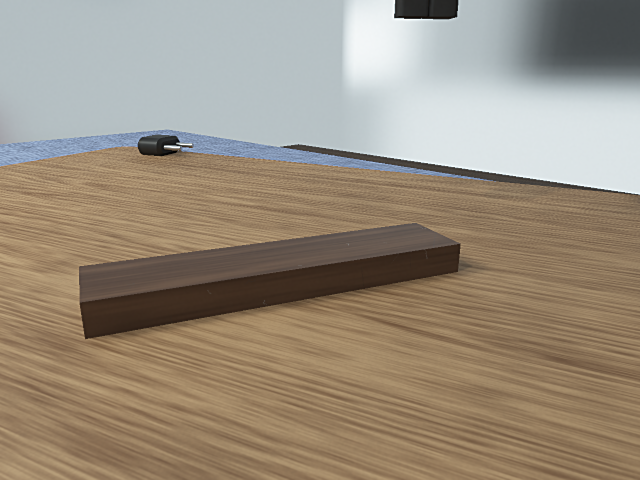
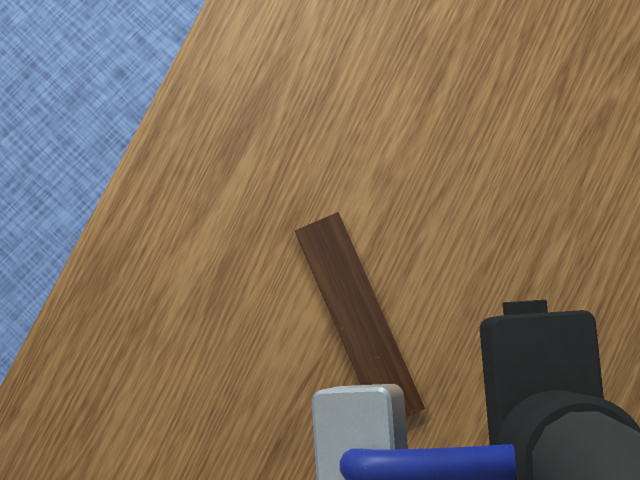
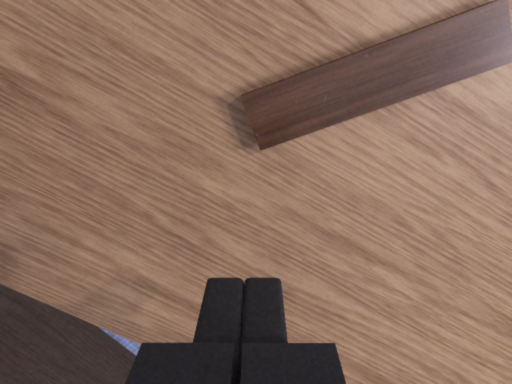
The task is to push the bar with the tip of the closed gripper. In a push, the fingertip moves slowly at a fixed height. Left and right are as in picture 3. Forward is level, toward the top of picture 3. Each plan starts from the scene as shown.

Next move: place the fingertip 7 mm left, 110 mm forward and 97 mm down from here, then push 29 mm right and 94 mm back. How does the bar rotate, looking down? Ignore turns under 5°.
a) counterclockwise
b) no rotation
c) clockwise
a

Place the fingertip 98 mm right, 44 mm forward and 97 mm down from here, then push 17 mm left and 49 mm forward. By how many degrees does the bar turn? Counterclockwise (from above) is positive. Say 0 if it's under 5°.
31

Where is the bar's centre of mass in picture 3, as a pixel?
(371, 78)

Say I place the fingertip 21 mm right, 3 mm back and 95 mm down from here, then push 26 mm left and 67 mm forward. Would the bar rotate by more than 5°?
Yes.

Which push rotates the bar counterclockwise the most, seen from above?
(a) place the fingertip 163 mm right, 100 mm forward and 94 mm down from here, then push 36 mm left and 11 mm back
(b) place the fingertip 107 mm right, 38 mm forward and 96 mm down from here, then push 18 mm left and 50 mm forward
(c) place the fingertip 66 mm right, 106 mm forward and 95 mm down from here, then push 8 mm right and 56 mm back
(b)

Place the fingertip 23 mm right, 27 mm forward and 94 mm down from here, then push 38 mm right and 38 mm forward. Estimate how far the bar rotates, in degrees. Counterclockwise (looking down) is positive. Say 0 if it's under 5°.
-19

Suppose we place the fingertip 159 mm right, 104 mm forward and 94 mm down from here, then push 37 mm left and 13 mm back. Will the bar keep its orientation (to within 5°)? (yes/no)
yes

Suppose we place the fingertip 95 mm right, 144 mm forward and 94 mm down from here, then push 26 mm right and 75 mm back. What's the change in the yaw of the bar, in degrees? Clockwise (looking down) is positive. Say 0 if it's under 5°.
30

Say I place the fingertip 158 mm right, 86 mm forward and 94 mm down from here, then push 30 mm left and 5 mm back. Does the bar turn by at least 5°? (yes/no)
no

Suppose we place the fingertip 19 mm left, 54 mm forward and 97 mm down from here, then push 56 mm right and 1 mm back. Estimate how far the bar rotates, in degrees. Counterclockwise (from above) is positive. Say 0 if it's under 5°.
8

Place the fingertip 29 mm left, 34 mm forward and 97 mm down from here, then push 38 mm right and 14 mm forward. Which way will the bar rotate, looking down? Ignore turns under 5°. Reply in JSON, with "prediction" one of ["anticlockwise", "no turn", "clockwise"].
{"prediction": "no turn"}

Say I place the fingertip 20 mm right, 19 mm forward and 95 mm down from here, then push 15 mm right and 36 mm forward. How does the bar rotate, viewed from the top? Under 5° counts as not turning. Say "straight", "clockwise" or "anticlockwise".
clockwise

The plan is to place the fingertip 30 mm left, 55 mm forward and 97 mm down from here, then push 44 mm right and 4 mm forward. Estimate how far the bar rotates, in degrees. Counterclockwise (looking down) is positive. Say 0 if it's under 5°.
0

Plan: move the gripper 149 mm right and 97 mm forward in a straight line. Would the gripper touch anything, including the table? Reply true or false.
false
